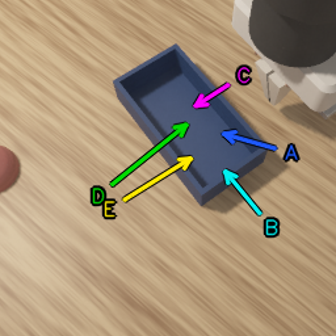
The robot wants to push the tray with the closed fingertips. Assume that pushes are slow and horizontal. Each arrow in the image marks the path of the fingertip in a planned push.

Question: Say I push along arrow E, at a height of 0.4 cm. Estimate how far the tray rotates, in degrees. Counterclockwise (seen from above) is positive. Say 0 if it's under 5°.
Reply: 16
